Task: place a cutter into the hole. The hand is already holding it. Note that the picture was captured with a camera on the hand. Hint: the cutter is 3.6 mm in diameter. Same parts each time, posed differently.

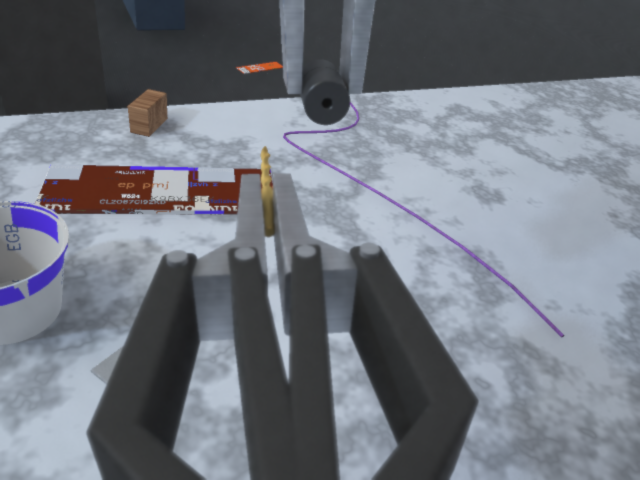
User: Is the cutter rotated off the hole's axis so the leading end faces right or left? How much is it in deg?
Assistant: right, 1°
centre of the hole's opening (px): (327, 103)
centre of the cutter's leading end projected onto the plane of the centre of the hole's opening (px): (264, 140)
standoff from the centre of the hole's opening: 9 mm

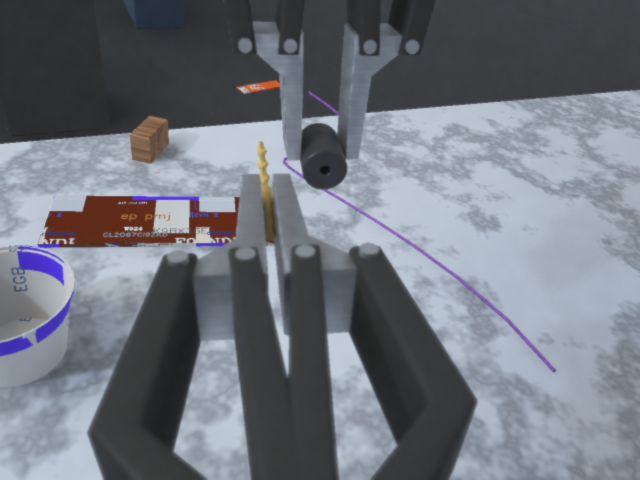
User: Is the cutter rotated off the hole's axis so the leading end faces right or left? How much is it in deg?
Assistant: 0°
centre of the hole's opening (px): (325, 170)
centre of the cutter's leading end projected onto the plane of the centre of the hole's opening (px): (261, 145)
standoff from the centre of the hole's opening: 0 mm

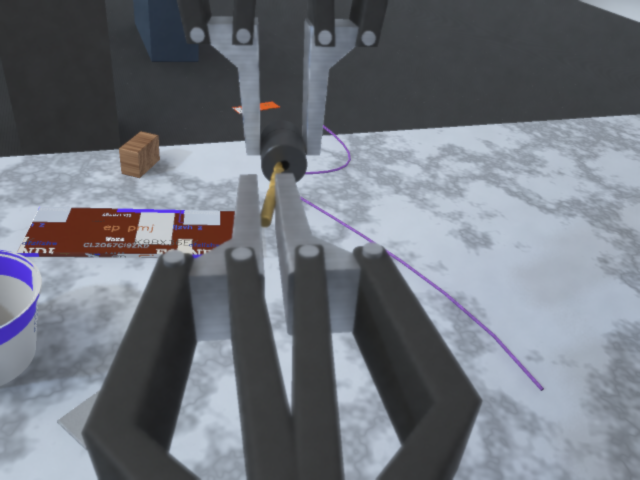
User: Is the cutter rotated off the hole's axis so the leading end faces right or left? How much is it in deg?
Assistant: right, 6°
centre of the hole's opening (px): (284, 165)
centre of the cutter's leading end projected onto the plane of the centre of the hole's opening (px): (279, 165)
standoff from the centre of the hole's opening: 0 mm
